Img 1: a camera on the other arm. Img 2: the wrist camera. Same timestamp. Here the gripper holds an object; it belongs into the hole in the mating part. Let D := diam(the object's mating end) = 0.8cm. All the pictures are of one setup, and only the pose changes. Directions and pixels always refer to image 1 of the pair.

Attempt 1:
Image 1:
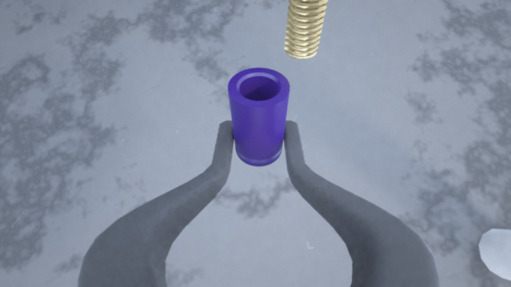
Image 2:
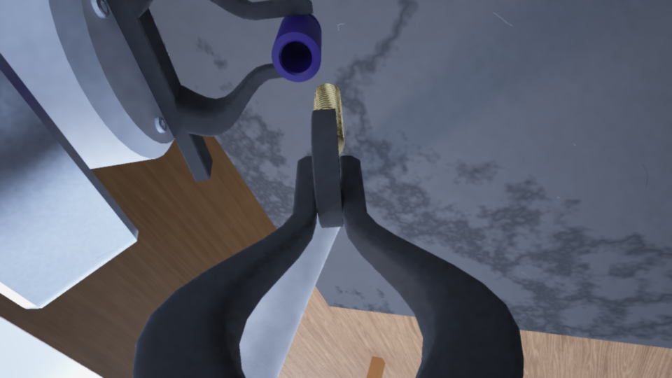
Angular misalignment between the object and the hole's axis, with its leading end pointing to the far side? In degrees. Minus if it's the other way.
0
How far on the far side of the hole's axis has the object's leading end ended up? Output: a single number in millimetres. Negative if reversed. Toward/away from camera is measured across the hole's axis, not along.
9.2
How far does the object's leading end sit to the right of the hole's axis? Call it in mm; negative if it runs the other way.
9.1
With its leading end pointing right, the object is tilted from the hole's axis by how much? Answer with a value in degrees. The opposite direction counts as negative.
0
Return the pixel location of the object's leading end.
(300, 50)
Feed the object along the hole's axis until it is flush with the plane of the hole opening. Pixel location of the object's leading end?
(298, 65)

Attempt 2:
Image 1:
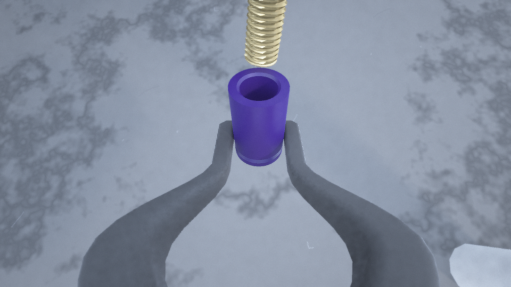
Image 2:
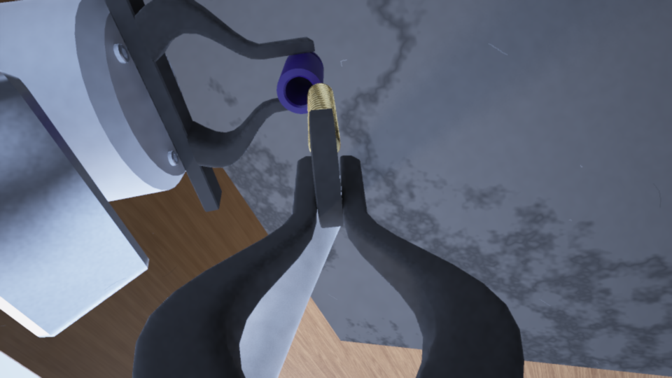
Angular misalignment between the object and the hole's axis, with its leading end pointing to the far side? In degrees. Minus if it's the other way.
-2
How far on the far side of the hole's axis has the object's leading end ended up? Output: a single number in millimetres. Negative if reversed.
6.4
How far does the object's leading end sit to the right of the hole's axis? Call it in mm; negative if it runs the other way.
0.4
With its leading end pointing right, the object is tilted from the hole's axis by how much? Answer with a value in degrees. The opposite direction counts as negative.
-6
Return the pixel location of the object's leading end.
(260, 58)
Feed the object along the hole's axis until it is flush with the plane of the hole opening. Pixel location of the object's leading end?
(260, 69)

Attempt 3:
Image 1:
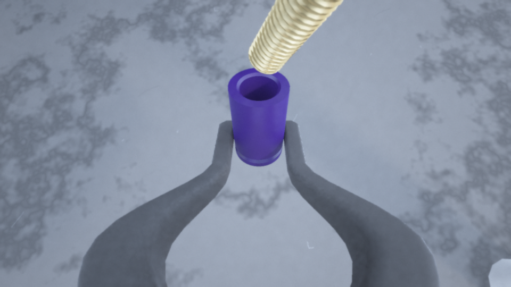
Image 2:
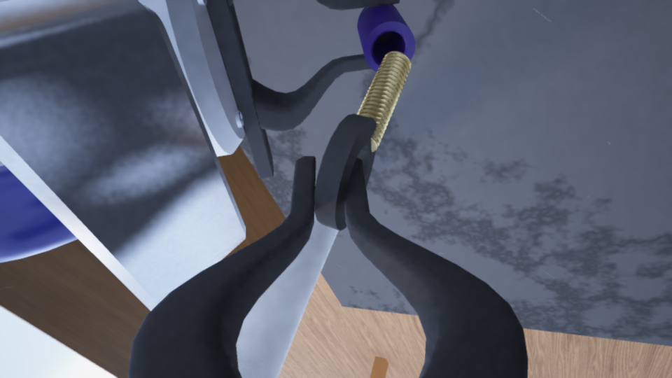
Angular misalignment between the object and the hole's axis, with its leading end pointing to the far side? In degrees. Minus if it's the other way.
27
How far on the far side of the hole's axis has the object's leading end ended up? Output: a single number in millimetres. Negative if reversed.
1.2
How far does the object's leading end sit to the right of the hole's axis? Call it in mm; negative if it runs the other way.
1.3
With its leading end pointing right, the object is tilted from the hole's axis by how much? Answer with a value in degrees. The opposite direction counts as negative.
-21
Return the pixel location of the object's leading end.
(265, 58)
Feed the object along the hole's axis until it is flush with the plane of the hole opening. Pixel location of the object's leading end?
(264, 82)

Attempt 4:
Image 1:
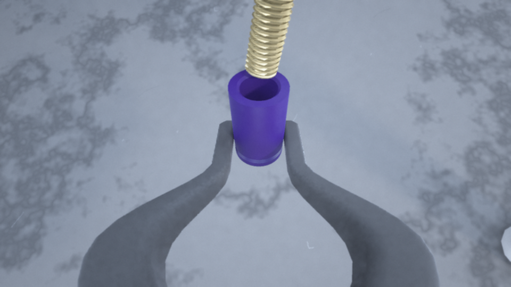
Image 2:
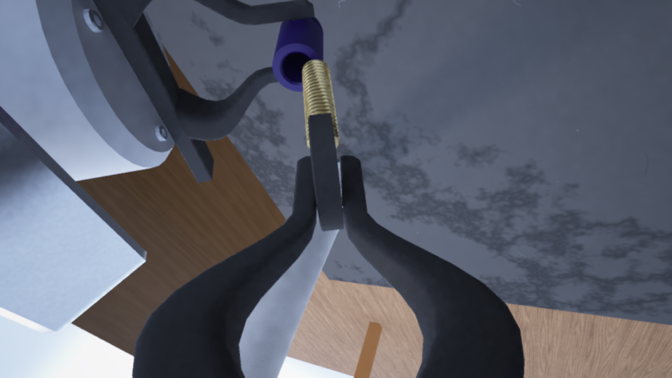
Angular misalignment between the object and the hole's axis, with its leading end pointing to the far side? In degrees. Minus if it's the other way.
-4
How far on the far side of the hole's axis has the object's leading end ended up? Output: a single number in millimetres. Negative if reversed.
5.0
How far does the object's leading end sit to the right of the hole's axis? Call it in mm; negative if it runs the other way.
0.5
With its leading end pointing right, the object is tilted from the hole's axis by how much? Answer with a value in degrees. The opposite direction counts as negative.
-9
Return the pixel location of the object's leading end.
(260, 70)
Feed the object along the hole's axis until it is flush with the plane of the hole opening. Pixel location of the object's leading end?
(260, 72)
